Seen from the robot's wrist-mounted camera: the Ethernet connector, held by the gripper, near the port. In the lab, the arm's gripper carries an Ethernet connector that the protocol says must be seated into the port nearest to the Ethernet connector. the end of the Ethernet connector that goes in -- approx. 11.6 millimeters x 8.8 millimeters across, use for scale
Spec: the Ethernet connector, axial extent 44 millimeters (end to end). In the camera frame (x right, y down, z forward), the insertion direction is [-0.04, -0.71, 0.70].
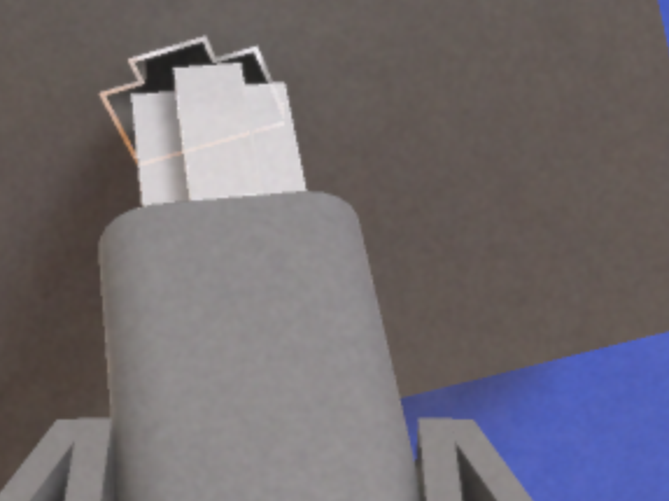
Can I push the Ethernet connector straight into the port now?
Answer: No. Tilt the Ethernet connector's back end 6° left, pivoting on its tip. Turn it 19° counterclockwise, as seen from its back end. Shift the Ethernet connector 1 mm left. Then guide it straight in.
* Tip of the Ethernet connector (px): (209,120)
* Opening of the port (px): (195,108)
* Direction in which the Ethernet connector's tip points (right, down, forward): [-0.13, -0.71, 0.69]
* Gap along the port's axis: 2 mm
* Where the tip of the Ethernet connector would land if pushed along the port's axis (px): (209,105)
